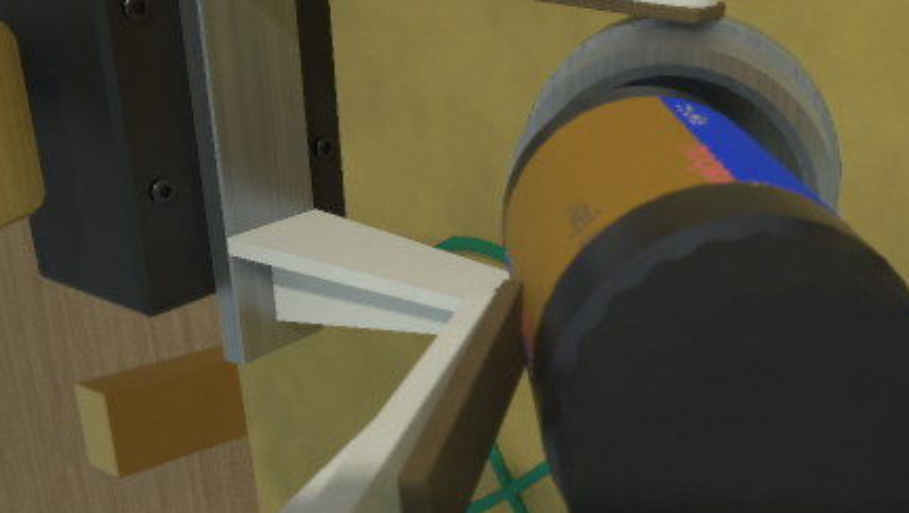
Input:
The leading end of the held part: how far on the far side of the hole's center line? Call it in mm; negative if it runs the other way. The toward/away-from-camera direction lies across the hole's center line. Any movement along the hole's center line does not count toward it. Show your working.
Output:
Leading end at [636, 215], hole at [671, 212]
Gap along the axis ≈ 6.3 mm
Pushed straight in, it lands at [641, 201]
Its miss has a component of 1.3 px nearer to the camera
Scale that way ≈ 6.51 px/mm
Offset = 1.3 / 6.51 = 0.2 mm
Answer: -0.2
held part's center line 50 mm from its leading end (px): [726, 374]
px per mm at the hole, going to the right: 6.9
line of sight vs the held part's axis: 21°
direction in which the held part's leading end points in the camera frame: [-0.24, -0.37, 0.90]
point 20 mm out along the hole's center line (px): [659, 262]
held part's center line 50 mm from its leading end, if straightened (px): [580, 383]
